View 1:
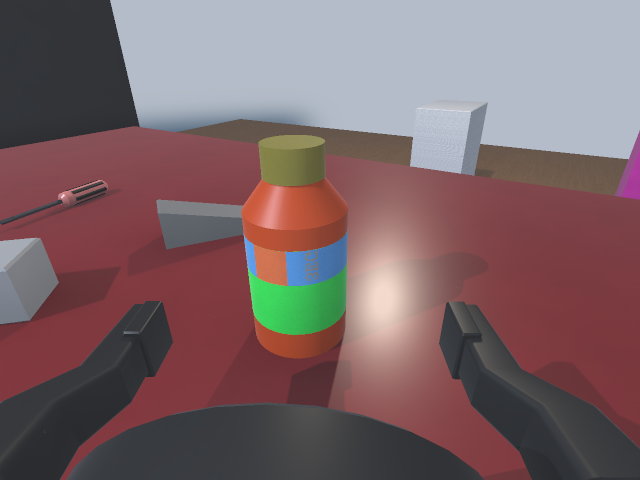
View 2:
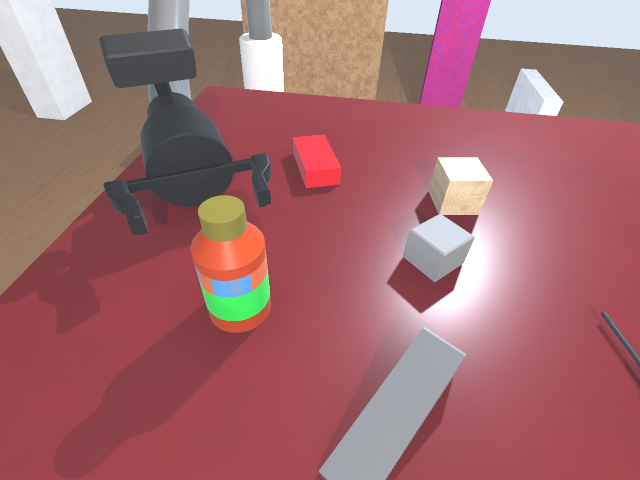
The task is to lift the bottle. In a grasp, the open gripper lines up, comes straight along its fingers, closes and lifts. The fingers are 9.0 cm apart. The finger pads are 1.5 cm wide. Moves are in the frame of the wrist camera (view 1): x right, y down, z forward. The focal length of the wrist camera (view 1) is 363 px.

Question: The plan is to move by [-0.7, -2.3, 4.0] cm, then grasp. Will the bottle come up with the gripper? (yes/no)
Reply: no

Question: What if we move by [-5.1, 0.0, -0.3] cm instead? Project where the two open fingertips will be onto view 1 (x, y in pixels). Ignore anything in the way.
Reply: [5, 324] and [283, 325]

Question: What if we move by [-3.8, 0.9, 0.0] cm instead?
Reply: [54, 348] and [326, 349]

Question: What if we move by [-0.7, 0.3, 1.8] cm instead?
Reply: [169, 319] and [407, 320]

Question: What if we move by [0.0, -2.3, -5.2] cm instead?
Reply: [51, 263] and [539, 262]

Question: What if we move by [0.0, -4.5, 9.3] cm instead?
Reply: [234, 210] and [388, 209]

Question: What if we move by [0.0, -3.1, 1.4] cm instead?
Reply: [184, 231] and [428, 230]
